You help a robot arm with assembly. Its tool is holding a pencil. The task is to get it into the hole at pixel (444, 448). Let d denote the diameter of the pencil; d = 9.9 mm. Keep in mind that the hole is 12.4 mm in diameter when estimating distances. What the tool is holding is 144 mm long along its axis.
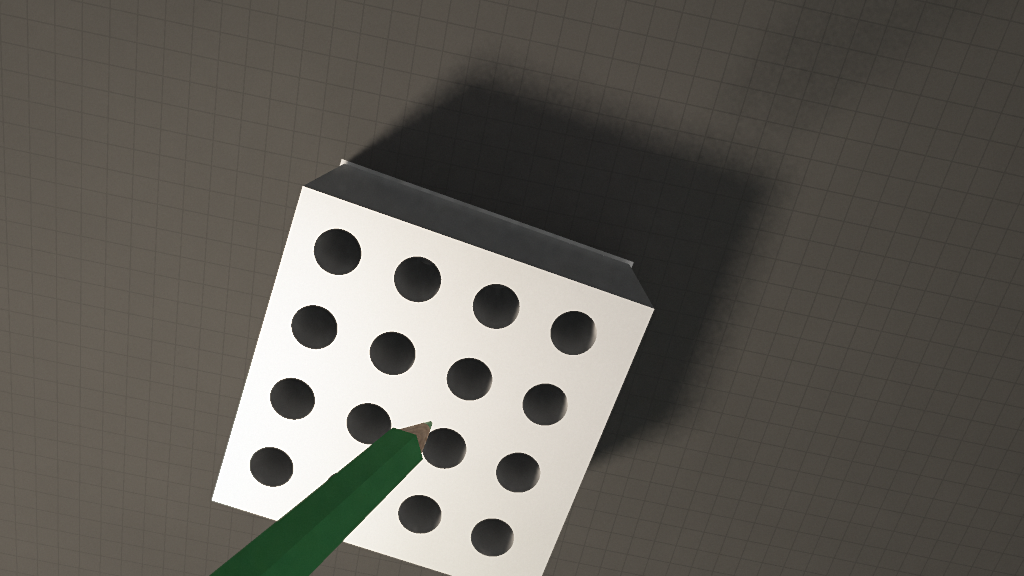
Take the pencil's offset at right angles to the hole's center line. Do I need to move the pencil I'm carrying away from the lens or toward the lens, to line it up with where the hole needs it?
I need to move it away from the lens.
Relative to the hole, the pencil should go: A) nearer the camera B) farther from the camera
B
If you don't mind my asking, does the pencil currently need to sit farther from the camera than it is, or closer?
farther
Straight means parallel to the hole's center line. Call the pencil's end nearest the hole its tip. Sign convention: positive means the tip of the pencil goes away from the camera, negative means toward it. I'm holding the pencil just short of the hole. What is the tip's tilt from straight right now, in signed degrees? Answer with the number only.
6
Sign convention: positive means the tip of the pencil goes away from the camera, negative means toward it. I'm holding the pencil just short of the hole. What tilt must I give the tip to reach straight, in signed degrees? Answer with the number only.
-6
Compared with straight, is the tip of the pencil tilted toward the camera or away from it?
The tip is tilted 6° away from the camera.
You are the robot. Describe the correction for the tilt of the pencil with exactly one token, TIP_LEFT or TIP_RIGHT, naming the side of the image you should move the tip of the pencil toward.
TIP_LEFT
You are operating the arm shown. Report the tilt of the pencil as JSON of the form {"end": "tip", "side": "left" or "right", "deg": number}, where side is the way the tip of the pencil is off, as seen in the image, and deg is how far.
{"end": "tip", "side": "right", "deg": 13}
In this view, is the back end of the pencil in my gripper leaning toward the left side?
Yes
